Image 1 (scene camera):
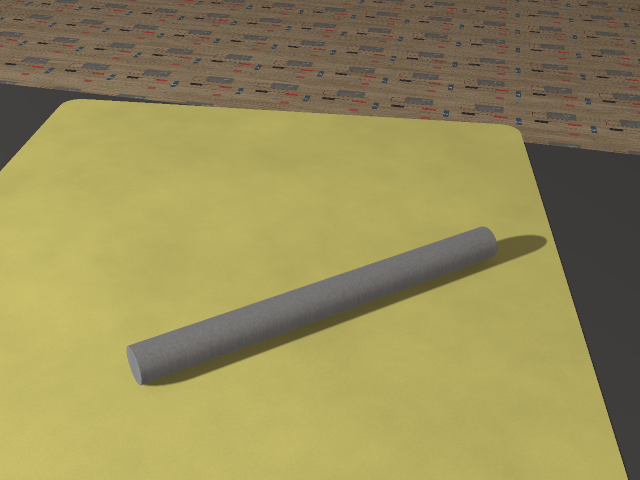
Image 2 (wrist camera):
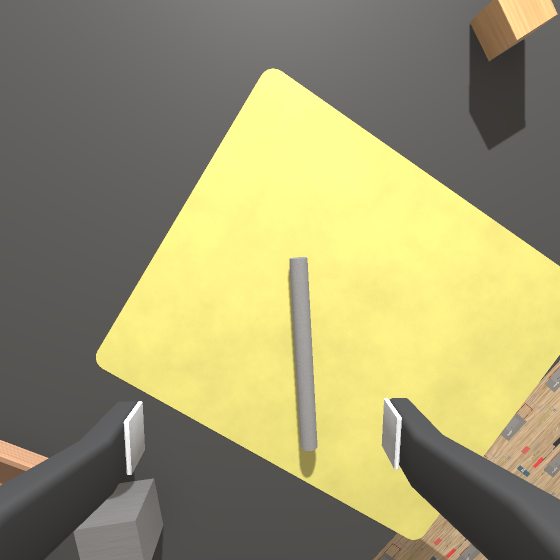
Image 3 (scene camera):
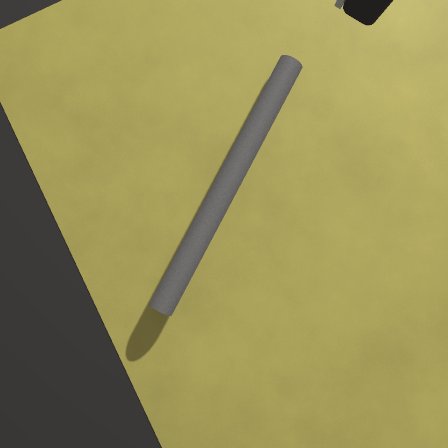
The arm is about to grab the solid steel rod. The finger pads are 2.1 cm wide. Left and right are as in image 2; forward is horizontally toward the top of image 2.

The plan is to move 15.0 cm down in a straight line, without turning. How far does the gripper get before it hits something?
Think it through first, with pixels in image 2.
Path of the gripper's tip: [264, 423] to [265, 325]
Height above the table: 19.2 cm to 4.3 cm
Nothing is in the way.
Answer: All the way
